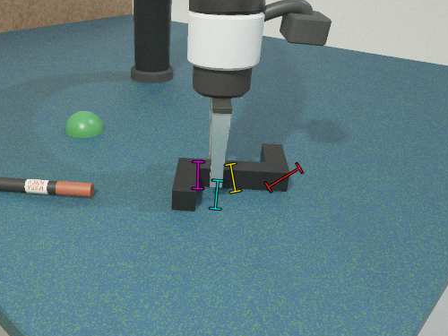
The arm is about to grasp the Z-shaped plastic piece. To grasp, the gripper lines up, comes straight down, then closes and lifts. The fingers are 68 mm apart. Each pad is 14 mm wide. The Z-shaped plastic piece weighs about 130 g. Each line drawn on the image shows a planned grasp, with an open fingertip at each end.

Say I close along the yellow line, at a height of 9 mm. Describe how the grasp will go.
It's held firmly, and lifts cleanly.
